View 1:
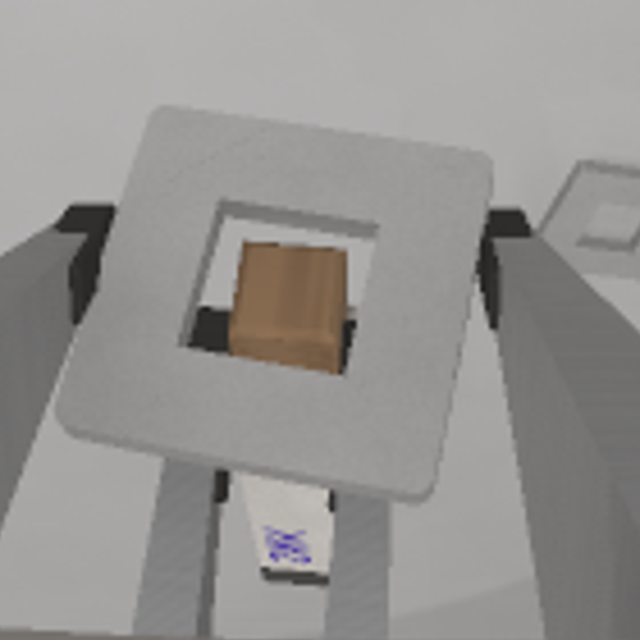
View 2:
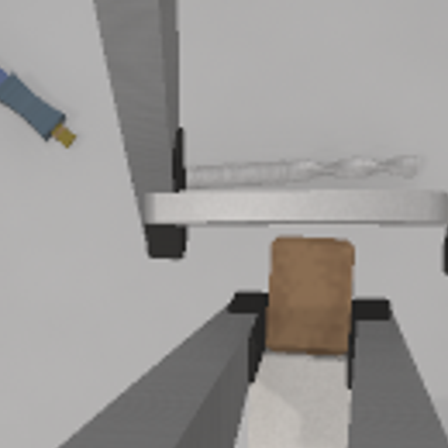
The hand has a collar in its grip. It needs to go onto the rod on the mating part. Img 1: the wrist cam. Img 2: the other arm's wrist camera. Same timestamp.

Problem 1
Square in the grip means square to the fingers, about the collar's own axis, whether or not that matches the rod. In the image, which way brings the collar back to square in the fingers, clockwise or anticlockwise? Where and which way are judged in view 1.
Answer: anticlockwise

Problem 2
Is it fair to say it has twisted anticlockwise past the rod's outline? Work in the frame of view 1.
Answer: No

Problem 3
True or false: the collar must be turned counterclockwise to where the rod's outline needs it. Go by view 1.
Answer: True

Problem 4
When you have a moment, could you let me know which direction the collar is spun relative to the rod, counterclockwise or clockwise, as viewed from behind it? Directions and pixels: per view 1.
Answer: Clockwise

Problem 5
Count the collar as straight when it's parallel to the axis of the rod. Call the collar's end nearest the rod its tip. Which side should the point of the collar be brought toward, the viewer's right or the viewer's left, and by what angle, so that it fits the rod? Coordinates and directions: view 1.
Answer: The viewer's left, 3.5°

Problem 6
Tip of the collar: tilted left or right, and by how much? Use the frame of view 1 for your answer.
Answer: Right by 3.5°

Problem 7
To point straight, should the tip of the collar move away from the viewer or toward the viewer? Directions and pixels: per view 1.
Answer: toward

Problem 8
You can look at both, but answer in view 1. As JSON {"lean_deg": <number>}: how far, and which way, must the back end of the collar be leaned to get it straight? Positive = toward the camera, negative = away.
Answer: {"lean_deg": -2.2}

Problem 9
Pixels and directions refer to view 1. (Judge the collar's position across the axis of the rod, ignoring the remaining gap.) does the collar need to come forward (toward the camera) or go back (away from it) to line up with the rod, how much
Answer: back, 3 mm
